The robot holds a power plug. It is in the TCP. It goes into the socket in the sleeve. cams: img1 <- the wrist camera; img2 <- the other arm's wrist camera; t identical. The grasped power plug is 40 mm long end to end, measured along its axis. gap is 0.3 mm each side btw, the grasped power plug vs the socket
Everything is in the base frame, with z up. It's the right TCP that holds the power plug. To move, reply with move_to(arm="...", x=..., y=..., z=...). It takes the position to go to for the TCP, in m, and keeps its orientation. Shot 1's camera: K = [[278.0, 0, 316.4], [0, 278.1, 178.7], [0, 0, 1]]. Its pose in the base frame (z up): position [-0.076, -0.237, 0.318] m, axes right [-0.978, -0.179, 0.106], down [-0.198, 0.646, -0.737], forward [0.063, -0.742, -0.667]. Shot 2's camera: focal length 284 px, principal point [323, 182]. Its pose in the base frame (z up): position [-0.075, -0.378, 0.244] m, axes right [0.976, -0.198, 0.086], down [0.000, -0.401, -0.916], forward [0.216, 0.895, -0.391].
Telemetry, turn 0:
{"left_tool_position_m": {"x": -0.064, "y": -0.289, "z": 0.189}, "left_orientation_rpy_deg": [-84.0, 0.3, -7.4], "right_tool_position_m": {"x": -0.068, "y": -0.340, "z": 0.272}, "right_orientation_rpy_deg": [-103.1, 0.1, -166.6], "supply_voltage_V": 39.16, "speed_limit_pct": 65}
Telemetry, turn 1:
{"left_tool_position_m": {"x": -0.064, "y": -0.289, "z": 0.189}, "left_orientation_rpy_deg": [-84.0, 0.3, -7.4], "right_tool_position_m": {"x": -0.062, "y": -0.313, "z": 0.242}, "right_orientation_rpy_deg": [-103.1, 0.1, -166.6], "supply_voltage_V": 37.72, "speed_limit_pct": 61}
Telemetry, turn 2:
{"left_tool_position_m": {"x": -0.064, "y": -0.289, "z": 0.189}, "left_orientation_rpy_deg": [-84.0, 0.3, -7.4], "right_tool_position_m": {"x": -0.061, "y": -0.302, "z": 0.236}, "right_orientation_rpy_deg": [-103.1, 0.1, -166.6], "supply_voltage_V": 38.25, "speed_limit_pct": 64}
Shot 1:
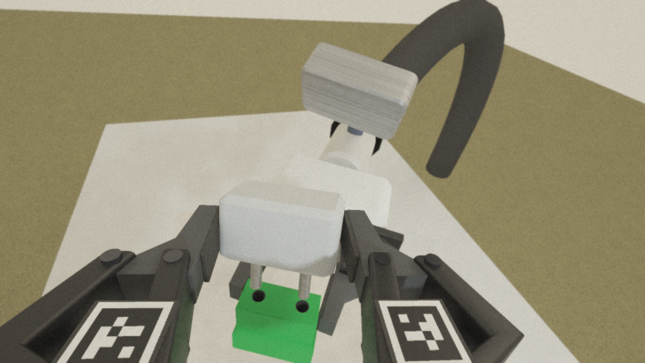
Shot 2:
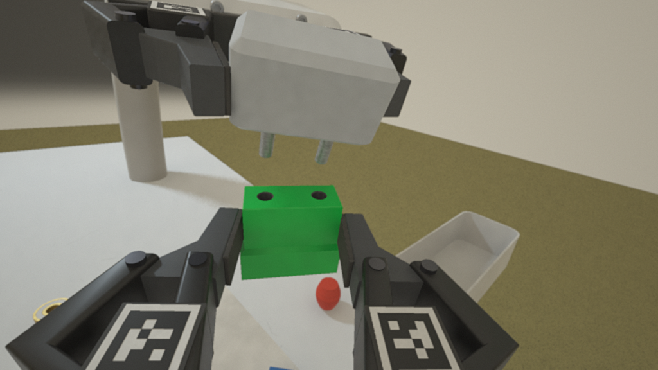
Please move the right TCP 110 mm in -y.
move_to(arm="right", x=-0.061, y=-0.412, z=0.236)
